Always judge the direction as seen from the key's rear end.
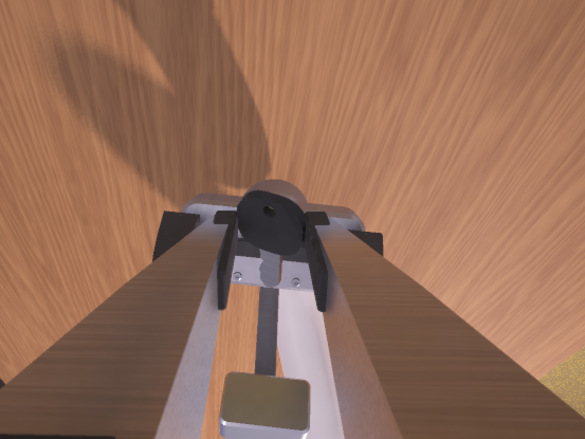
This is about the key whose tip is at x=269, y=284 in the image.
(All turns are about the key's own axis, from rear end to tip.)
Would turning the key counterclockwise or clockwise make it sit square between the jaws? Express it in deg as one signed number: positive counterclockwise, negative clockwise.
23
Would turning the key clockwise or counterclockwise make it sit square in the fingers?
Counterclockwise
